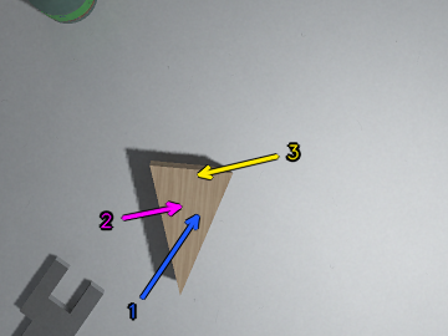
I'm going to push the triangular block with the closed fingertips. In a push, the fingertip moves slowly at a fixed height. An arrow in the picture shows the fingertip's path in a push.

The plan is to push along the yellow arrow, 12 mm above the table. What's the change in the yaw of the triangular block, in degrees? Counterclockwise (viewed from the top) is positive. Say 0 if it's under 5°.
19
